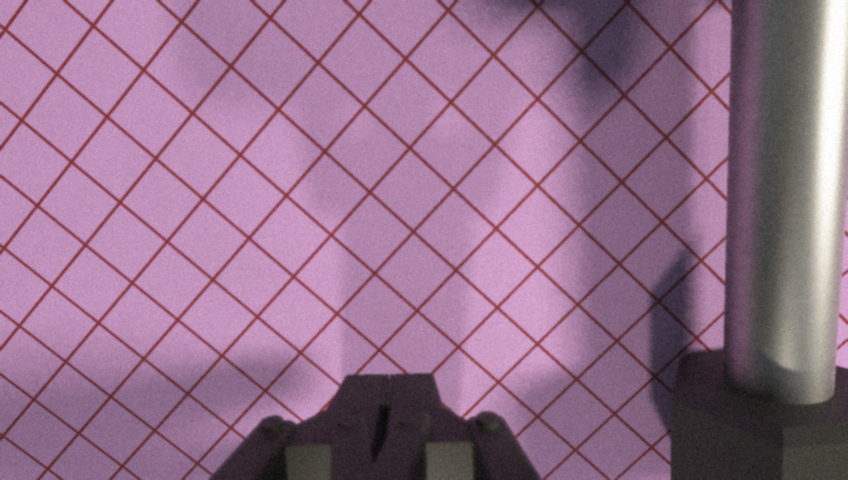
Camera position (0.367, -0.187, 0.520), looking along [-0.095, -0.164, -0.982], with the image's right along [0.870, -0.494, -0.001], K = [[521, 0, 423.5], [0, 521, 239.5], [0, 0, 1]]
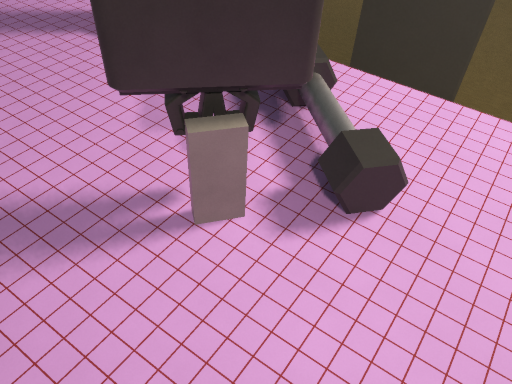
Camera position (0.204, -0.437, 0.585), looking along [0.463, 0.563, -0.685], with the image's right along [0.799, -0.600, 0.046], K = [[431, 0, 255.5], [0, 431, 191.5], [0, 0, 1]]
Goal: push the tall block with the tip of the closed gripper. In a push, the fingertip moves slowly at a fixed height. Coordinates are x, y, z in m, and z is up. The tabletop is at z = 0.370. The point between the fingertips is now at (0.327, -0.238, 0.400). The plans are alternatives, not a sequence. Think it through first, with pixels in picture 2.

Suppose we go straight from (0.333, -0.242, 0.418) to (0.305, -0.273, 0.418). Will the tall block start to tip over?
Center of mass: (217, 172)
Path: (223, 132) to (213, 173)
The push is 0.048 m up, and the edge of the base is 0.008 m past the center of mass.
Tipping takes table friction over about 0.2, and most tables have more.
Answer: Yes.

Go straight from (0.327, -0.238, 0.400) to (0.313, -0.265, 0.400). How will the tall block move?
Center of mass: (217, 172)
Path: (213, 154) to (217, 184)
The push is 0.030 m up, and the edge of the base is 0.007 m past the center of mass.
Tipping takes table friction over about 0.2, and most tables have more.
Answer: It starts to tip over.
